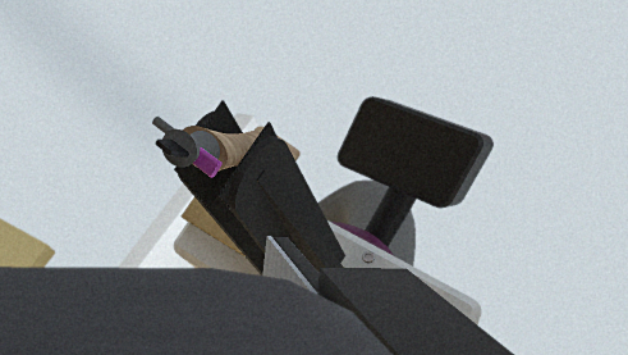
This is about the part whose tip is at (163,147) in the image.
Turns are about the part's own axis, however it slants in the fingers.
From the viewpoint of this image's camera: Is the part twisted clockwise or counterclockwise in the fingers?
clockwise
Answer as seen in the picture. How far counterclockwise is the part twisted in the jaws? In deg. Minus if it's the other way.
-9
